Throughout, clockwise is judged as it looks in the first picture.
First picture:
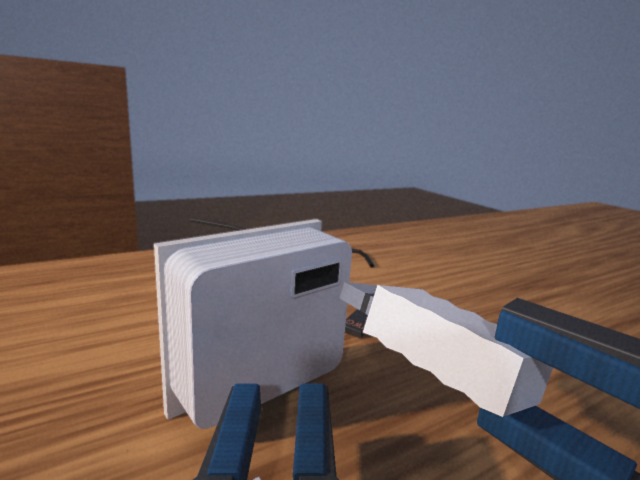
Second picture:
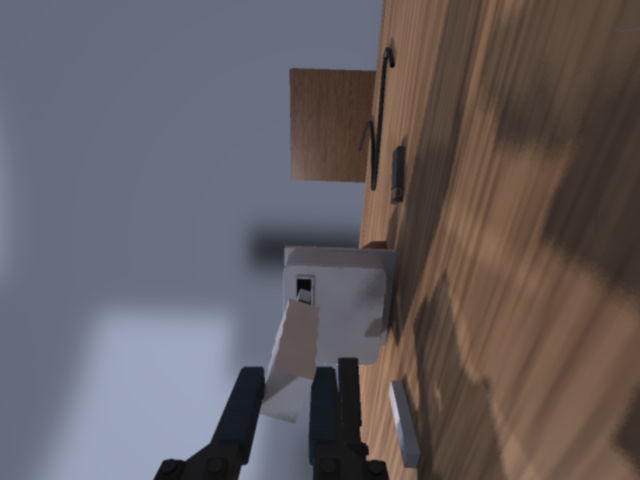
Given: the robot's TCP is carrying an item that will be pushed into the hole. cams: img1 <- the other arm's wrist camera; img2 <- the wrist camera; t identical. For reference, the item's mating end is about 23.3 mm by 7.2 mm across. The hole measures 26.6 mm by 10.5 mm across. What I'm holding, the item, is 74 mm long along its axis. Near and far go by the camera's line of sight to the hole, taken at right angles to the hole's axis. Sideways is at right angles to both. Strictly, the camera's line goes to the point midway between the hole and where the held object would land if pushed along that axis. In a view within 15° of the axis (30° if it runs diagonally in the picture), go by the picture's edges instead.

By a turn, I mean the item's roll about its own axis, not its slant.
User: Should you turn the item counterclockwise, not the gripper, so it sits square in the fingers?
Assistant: Yes

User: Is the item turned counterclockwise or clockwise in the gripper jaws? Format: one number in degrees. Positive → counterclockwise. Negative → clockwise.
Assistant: -19
